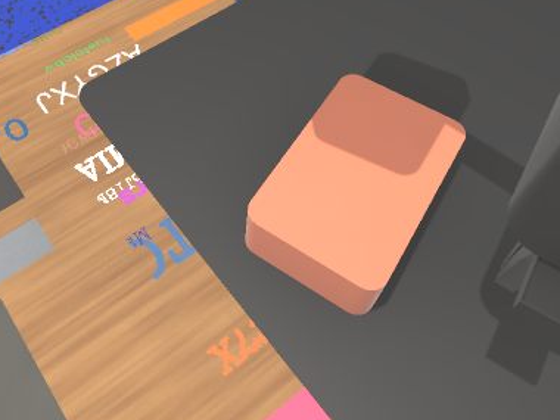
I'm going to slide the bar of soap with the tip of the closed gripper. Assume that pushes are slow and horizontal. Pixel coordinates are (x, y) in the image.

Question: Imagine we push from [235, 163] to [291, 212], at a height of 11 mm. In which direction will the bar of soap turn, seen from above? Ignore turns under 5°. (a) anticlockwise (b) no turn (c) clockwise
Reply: a
